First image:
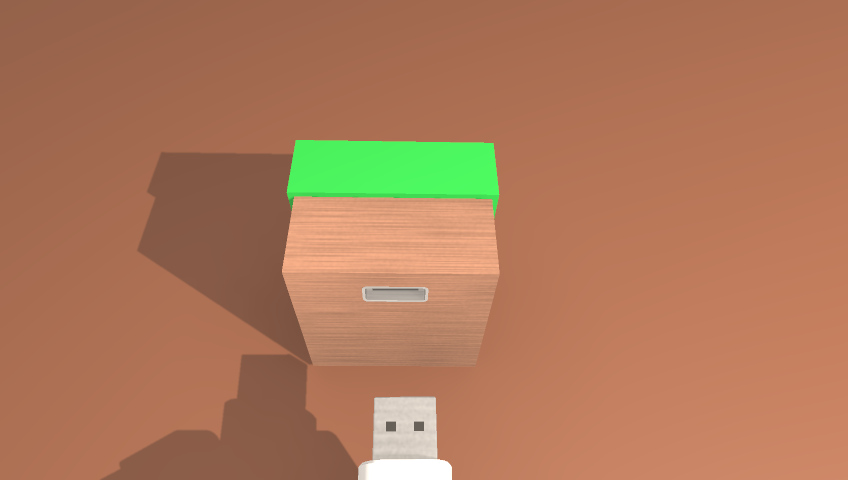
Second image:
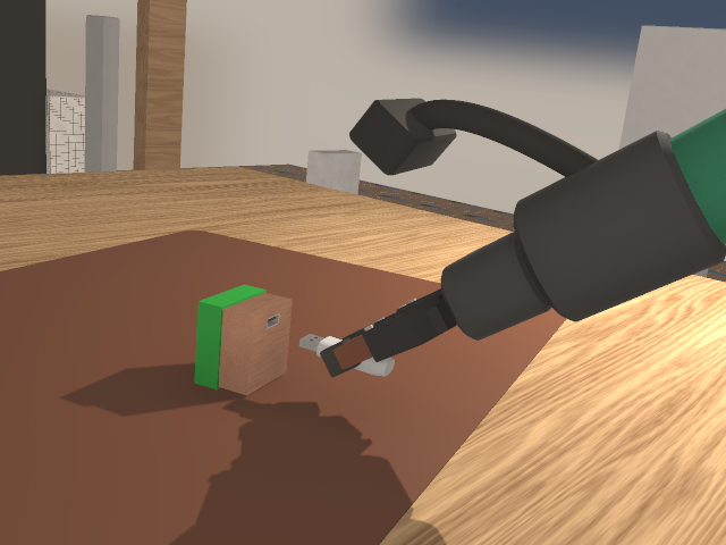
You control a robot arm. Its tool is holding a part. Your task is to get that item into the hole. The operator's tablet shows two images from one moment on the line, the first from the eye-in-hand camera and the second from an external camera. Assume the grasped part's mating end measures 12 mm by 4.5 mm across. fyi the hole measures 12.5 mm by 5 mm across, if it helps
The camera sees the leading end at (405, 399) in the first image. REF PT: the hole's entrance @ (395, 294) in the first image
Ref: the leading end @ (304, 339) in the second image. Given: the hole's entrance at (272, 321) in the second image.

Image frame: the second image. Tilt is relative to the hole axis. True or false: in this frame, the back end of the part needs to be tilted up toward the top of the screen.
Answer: True

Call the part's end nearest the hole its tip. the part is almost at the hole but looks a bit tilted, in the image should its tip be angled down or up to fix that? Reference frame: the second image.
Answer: its tip should be angled down.

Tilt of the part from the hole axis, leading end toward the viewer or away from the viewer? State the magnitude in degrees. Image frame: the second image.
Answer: 2 degrees toward

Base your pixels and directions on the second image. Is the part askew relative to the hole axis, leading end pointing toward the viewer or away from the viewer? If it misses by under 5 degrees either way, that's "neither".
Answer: neither

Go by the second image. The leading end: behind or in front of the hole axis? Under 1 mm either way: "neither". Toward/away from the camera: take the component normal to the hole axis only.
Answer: behind

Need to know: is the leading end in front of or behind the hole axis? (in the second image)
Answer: behind
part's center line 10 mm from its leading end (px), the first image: (405, 452)
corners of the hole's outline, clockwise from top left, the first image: (364, 288), (425, 288), (424, 300), (365, 300)
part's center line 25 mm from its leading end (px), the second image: (343, 352)
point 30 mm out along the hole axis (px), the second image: (319, 333)
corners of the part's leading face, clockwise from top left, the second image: (299, 338), (309, 333), (308, 340), (298, 346)
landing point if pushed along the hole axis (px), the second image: (274, 331)
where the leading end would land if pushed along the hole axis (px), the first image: (406, 310)
